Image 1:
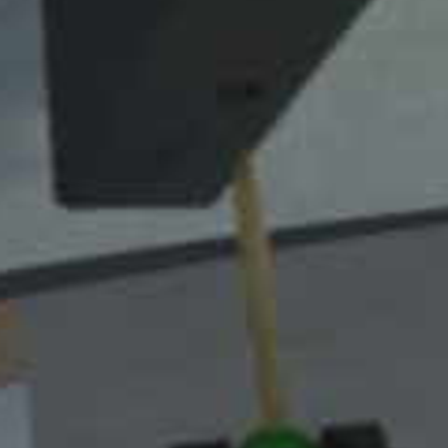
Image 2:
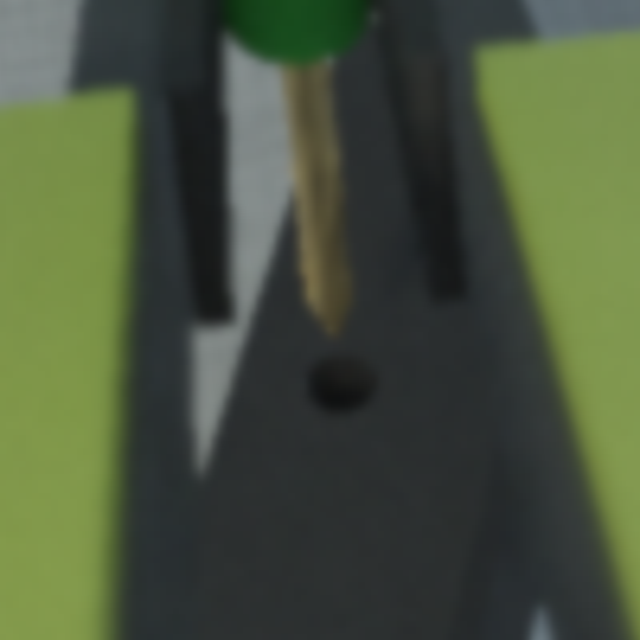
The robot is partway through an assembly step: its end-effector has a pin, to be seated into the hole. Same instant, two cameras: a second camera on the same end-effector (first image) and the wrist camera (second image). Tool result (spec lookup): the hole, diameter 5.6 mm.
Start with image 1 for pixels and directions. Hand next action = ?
It's lined up and straight, so slide it straight in.
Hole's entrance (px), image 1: (236, 93)
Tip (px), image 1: (242, 146)
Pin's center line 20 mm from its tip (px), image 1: (261, 315)
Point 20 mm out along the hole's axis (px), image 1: (254, 257)
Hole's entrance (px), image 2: (341, 383)
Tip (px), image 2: (335, 337)
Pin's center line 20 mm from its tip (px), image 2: (315, 164)
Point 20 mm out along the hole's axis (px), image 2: (321, 218)
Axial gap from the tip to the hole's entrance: 7.0 mm
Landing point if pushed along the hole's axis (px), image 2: (341, 391)
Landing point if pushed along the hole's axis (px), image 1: (236, 90)
